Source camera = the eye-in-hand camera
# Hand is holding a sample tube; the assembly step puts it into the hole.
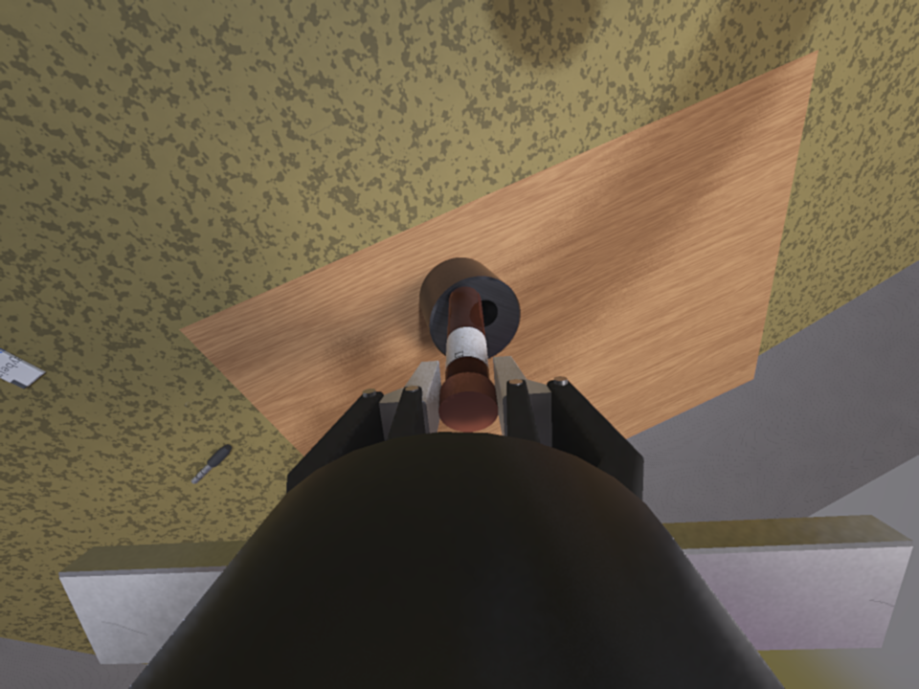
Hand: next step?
Swing the sample tube's rear end 14° right and 8° up in the image, pivoting on its tip. Shift the sample tube 18.4 mm right and 17.4 mm down in the image. Then push it straight in.
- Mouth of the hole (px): [483, 313]
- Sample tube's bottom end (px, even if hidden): [464, 300]
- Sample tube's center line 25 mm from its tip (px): [465, 320]
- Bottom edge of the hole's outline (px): [483, 327]
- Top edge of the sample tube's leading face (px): [465, 287]
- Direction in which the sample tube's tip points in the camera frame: [0.00, -0.60, 0.80]
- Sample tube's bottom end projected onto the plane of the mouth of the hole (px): [460, 293]
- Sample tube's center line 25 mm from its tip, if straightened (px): [475, 314]
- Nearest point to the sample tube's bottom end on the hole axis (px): [489, 321]
